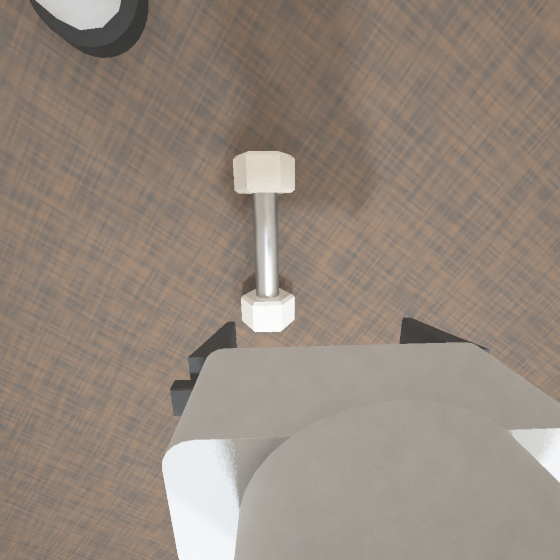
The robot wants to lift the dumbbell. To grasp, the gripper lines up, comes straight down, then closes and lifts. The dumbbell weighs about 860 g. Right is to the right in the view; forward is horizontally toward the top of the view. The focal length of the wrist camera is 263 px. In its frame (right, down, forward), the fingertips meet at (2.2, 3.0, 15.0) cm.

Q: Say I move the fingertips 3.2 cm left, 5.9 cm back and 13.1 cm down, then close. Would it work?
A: No.

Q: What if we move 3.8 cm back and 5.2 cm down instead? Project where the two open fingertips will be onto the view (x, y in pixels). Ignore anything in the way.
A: (247, 346) and (364, 343)

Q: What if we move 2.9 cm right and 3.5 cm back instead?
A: (286, 386) and (440, 381)
